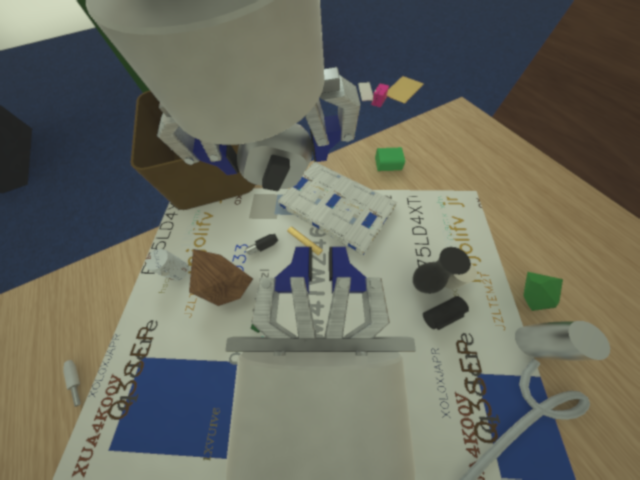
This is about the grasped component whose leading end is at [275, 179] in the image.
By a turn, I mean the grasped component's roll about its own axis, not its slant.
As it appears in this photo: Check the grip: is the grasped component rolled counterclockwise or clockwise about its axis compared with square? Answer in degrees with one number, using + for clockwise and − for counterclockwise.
31

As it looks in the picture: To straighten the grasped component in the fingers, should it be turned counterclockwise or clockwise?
counterclockwise

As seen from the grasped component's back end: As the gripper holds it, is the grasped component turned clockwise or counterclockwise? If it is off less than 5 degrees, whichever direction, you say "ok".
counterclockwise

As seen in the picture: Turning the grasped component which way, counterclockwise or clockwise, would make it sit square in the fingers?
counterclockwise
